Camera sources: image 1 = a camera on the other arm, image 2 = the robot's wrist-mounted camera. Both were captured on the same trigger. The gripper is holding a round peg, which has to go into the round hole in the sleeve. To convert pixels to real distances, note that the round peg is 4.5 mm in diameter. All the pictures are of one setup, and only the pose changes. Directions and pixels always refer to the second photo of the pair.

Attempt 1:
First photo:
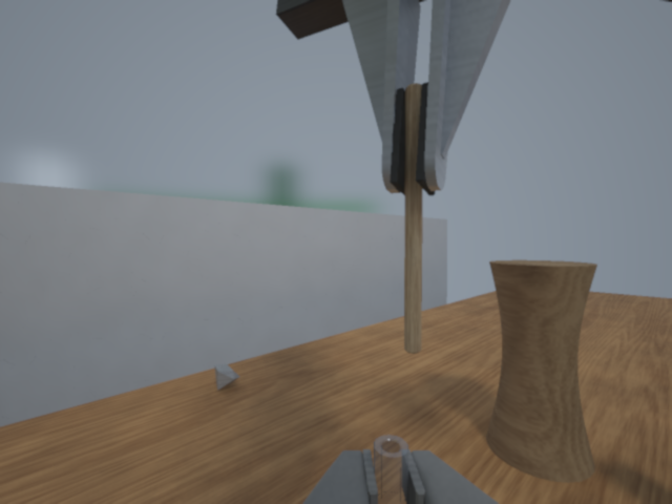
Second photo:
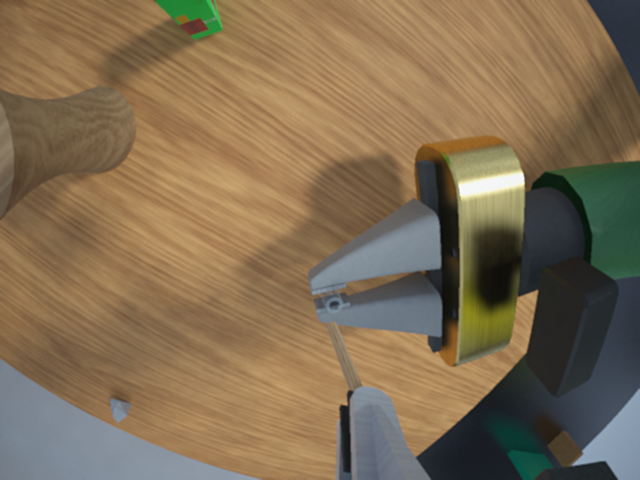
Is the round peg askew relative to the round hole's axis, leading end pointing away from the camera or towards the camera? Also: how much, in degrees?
0 degrees
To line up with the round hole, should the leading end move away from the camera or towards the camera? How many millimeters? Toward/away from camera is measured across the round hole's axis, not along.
away, 7 mm
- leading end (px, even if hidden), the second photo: (331, 325)
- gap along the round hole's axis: 23 mm

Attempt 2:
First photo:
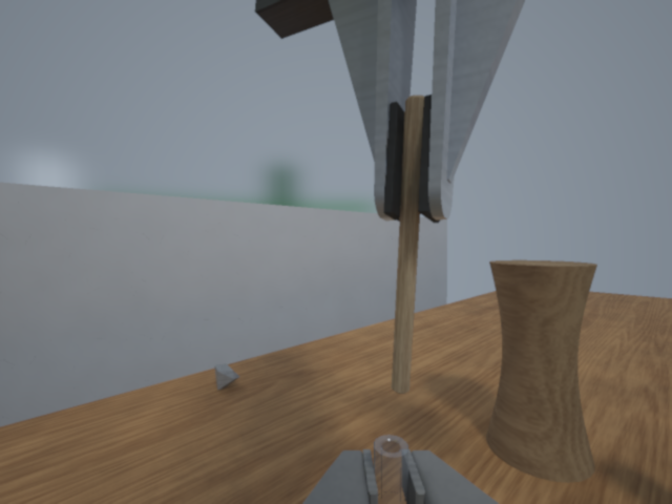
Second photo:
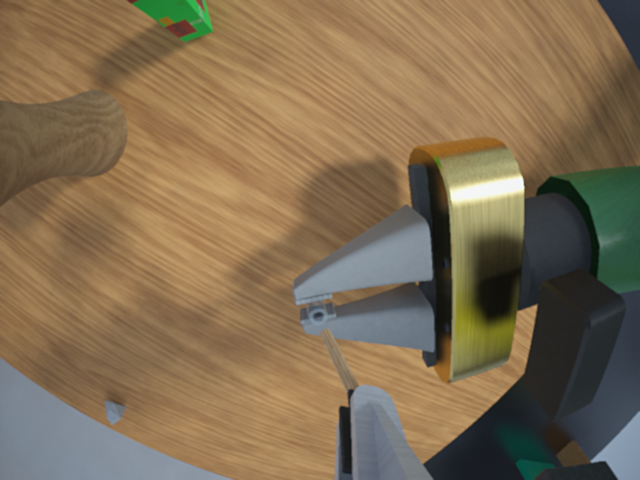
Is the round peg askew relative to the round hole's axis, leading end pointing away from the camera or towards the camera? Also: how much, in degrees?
away, 1 degree
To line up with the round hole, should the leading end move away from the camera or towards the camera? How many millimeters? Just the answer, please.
away, 2 mm
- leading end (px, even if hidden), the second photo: (325, 332)
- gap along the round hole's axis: 15 mm

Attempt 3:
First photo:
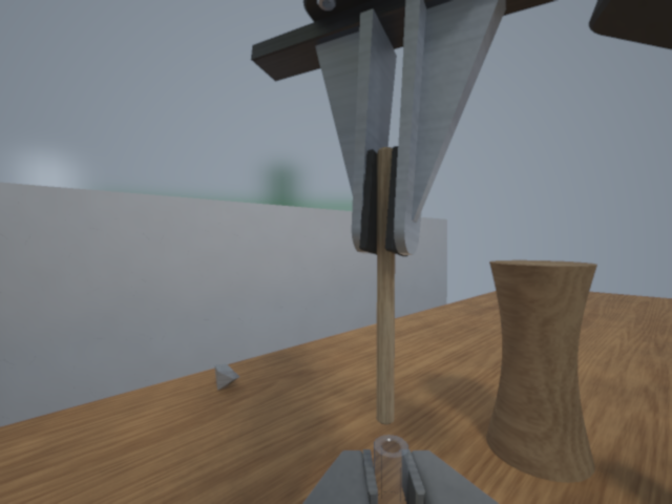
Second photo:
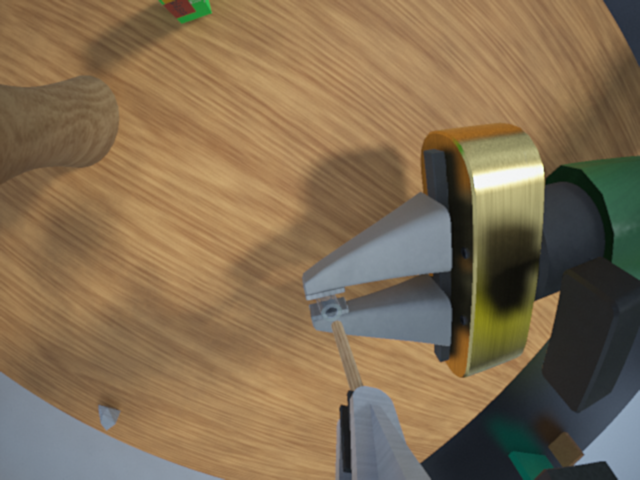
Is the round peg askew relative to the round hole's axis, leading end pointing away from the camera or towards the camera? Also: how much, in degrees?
away, 1 degree
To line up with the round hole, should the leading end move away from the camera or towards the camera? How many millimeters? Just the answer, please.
towards, 2 mm
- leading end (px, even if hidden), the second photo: (336, 324)
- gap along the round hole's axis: 7 mm

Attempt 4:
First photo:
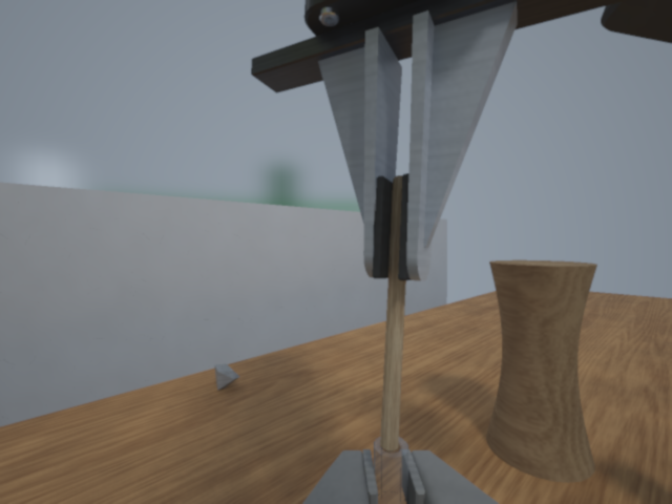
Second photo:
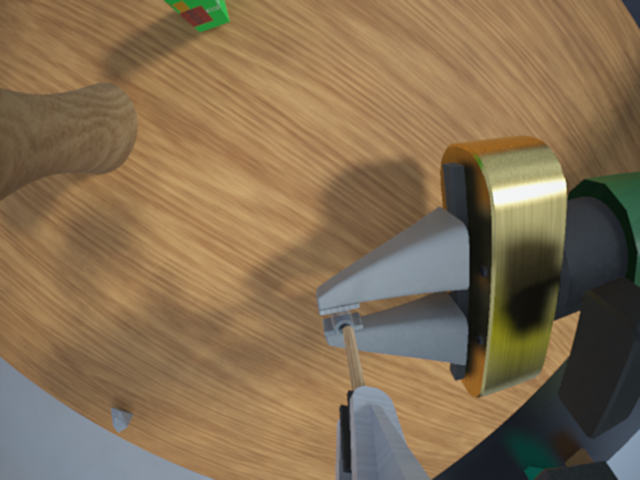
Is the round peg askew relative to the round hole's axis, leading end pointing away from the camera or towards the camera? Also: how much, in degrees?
away, 4 degrees
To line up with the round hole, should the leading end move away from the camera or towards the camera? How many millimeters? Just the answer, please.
towards, 1 mm
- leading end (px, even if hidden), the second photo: (348, 329)
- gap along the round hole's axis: 0 mm
